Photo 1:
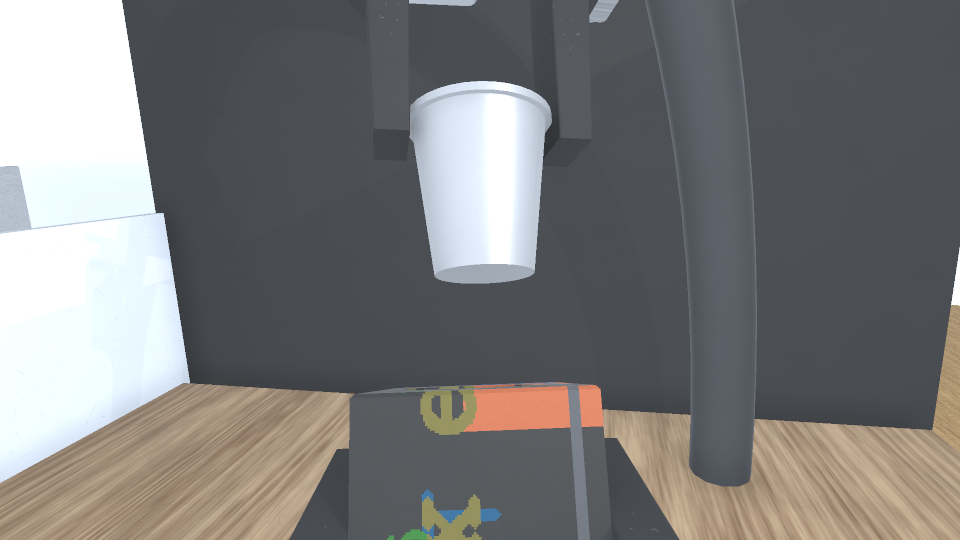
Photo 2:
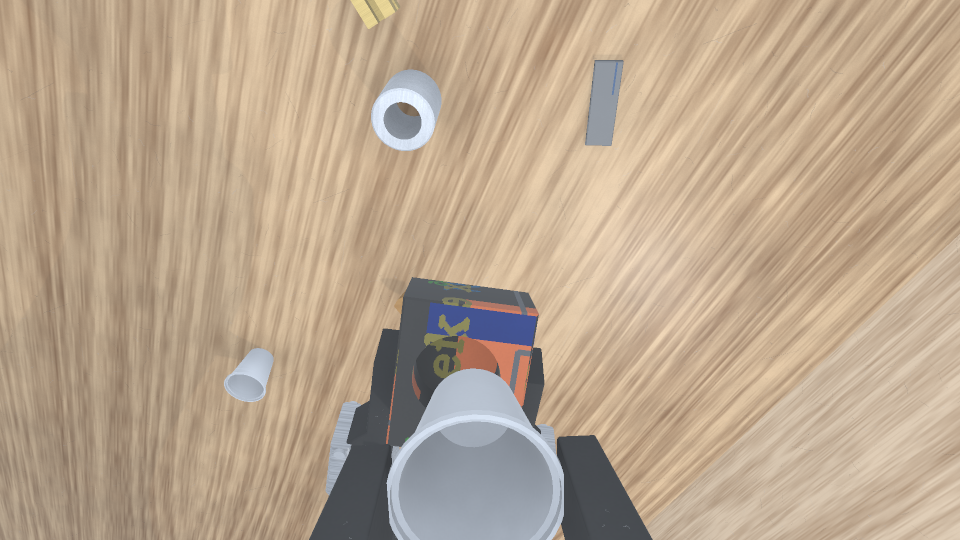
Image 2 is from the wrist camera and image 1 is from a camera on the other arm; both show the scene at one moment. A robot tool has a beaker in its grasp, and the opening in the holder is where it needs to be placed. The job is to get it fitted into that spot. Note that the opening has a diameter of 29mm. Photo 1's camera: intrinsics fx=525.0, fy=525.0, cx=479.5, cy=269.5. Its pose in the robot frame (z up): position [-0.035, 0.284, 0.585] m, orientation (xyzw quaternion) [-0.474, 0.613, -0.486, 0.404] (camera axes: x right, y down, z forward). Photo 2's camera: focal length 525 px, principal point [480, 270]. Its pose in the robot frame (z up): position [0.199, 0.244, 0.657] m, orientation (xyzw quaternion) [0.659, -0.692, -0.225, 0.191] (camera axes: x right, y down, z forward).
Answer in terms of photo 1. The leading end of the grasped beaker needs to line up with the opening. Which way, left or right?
Left

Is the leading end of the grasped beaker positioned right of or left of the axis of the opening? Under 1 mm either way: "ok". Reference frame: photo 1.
Right

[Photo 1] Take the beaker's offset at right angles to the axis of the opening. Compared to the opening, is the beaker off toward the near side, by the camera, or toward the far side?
Toward the far side, 3 mm.

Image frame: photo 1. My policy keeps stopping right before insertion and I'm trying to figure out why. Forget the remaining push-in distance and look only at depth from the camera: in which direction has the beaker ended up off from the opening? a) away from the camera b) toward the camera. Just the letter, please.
a
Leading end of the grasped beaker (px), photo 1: [484, 274]
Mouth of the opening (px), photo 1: [468, 386]
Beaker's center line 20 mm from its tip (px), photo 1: [481, 195]
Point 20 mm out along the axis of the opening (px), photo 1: [465, 298]
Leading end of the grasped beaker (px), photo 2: [473, 409]
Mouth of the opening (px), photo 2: [456, 378]
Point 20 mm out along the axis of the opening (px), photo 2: [455, 406]
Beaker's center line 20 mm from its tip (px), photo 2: [474, 447]
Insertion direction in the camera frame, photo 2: [-0.03, -0.20, 0.98]
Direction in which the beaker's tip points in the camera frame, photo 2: [-0.03, -0.20, 0.98]
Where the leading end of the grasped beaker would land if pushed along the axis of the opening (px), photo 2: [471, 372]
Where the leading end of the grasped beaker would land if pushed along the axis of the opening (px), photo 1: [489, 385]
